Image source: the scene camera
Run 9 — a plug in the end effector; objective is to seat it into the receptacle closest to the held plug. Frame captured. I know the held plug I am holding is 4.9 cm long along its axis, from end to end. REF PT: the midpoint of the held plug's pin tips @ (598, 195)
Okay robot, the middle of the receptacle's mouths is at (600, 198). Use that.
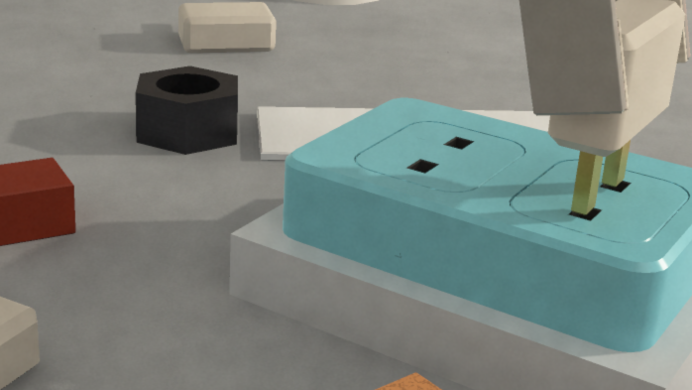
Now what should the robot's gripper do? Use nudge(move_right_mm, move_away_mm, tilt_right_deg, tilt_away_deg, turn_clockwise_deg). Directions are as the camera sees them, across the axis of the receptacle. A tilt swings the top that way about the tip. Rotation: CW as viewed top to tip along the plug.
nudge(0.8, 1.6, 0, 0, 1)

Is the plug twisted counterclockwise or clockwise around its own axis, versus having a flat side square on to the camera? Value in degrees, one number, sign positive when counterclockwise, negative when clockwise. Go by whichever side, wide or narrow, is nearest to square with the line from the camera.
-16.4
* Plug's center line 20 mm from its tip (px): (609, 123)
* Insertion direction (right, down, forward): [-0.03, 0.92, 0.40]
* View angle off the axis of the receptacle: 66.9 degrees
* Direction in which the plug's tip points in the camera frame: [-0.03, 0.92, 0.40]
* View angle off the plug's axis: 67.0 degrees
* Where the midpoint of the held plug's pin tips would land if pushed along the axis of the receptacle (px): (597, 200)
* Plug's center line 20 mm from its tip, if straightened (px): (609, 123)
